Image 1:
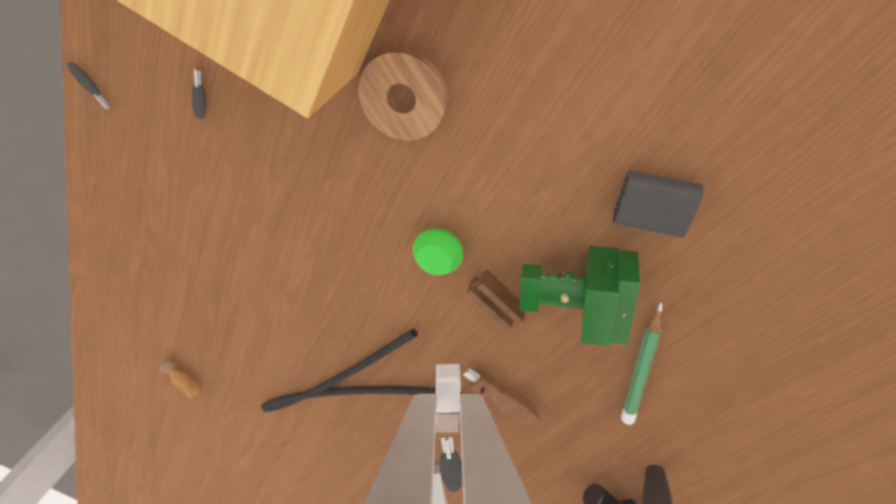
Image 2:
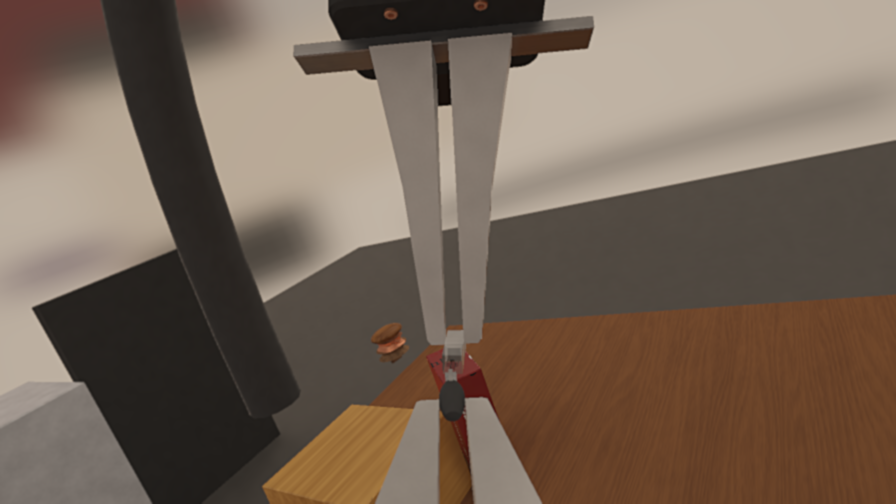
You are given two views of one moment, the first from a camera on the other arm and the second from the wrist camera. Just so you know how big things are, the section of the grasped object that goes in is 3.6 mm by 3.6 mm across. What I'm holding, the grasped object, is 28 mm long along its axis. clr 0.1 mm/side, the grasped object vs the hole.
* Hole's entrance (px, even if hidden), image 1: (447, 423)
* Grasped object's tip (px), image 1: (446, 436)
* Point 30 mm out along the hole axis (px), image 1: (445, 476)
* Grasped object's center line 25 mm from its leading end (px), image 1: (453, 482)
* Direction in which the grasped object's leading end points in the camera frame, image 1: [-0.09, -0.83, -0.55]
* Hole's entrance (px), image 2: (452, 364)
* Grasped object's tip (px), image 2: (450, 373)
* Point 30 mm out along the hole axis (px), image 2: (444, 411)
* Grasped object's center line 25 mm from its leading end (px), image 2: (452, 410)
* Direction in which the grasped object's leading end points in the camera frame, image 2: [-0.01, -0.18, 0.98]
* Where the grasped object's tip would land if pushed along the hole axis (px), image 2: (452, 364)
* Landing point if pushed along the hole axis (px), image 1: (447, 423)
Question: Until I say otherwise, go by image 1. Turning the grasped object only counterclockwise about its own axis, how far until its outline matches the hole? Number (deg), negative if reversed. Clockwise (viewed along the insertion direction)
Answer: -3
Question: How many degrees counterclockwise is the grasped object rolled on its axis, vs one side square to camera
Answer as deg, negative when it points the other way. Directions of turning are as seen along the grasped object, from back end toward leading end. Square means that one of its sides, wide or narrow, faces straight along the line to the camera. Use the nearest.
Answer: +8
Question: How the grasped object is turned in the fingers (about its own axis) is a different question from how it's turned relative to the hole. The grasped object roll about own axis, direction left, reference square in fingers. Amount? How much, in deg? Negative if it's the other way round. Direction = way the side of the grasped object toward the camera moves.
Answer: +3
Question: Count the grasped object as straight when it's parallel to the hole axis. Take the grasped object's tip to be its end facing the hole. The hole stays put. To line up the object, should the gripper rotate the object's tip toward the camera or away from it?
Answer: Rotate the tip 2° toward the camera.
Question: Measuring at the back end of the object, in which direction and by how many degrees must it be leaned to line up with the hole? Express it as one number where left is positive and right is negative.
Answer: +6°
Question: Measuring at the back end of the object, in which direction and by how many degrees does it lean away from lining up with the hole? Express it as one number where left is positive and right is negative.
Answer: -6°
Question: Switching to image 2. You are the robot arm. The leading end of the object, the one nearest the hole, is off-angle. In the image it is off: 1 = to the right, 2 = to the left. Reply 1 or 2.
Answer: 2
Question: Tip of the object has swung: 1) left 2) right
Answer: 1
